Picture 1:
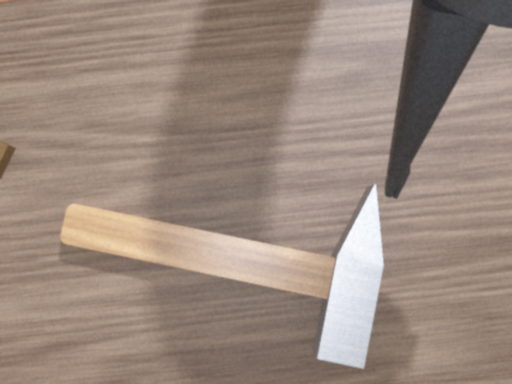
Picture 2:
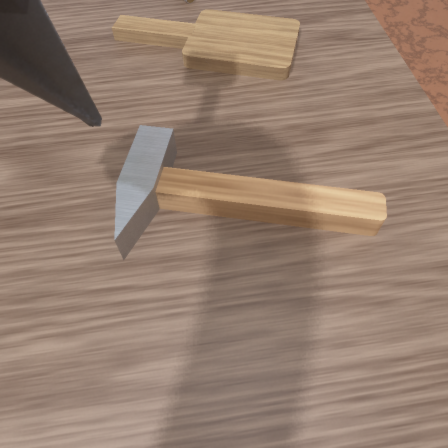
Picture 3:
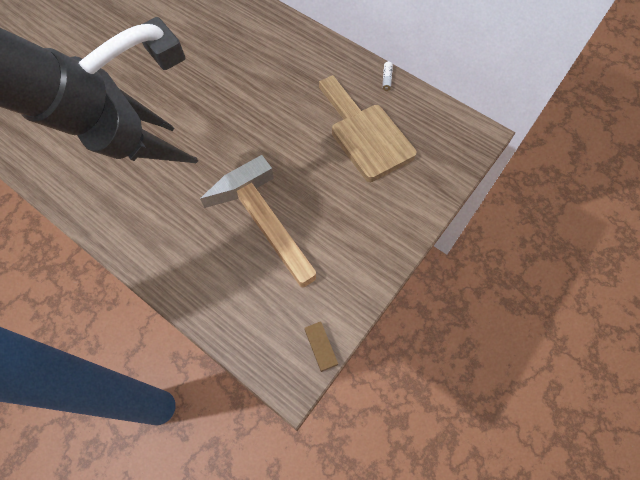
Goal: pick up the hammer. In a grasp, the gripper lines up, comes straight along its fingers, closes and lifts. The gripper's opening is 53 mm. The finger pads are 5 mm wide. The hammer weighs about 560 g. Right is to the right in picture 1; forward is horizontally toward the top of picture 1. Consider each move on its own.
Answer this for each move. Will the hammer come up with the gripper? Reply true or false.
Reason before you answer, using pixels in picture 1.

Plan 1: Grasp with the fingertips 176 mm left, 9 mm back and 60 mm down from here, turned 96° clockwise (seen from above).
Open fingertips: (81, 274) and (109, 180)
Their height above the table: 58 mm
Way in: clear.
Between the pads: nothing. They close 41 mm short of it.
Answer: false

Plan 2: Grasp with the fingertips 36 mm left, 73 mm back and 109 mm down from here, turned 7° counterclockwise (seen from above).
Open fingertips: (298, 330) and (384, 334)
Their height above the table: 9 mm
Way in: clear.
The fingers overlap it by 23 mm from their tips.
Width at the pads: 29 mm
Once gripped, the pads press on it about 10° from head-on.
Weight: about 560 g
Center of mass: (336, 284)
The pads can hold that.
Answer: true
